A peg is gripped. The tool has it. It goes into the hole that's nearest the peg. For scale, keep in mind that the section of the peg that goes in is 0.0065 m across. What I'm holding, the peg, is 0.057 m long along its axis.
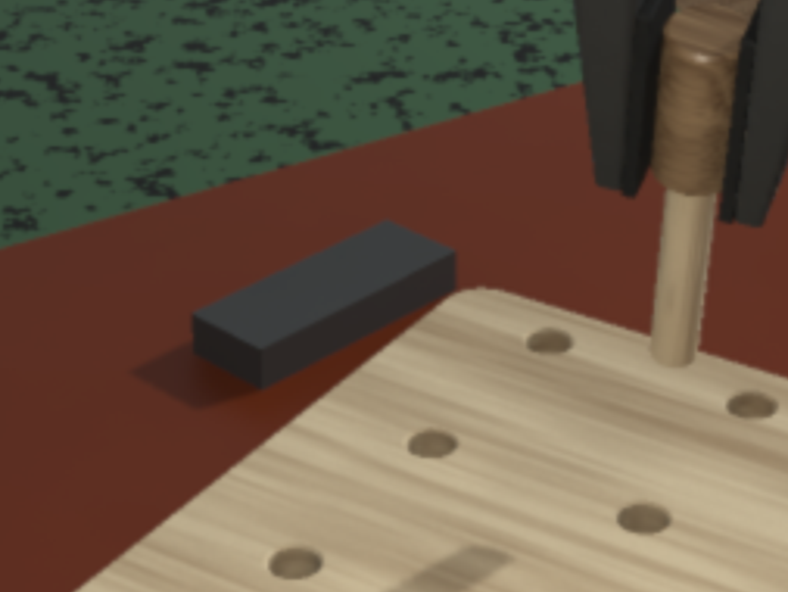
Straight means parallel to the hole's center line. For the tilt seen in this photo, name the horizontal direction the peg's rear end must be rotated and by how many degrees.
Left, 1.9°

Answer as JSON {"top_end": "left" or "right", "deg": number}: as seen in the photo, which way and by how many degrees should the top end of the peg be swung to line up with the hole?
{"top_end": "left", "deg": 1.9}

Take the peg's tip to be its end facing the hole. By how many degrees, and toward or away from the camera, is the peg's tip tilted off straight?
16.4 degrees, away from the camera.

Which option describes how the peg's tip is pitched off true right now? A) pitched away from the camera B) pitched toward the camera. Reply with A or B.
A

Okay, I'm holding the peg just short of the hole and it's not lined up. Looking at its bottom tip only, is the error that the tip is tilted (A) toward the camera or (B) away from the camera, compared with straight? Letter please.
B

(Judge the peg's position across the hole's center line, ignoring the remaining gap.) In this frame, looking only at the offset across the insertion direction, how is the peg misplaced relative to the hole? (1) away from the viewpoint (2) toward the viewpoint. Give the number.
1

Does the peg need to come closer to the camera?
Yes.

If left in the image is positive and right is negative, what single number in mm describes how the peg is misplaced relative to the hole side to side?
-2.9 mm

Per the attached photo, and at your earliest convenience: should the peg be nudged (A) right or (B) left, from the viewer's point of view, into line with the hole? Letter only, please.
B
